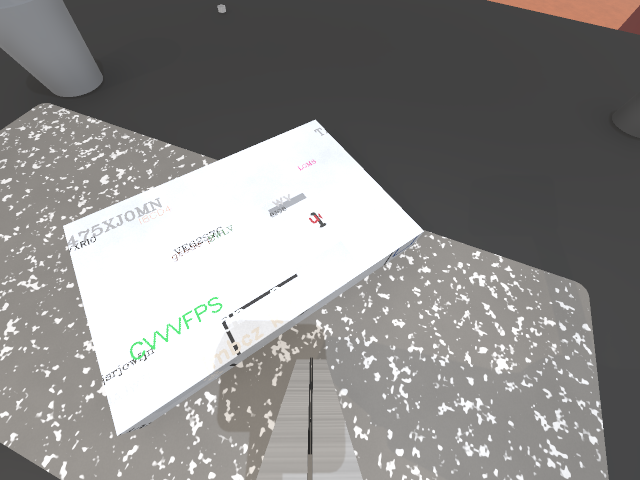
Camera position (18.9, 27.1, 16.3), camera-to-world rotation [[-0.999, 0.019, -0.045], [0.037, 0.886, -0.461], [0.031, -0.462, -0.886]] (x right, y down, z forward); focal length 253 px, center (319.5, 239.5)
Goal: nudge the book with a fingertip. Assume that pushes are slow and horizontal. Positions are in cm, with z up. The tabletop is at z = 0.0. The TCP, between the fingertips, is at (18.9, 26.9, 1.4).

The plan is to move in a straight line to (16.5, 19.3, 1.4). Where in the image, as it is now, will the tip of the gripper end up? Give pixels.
(345, 238)

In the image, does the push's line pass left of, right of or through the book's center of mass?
Right of it

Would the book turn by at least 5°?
Yes.
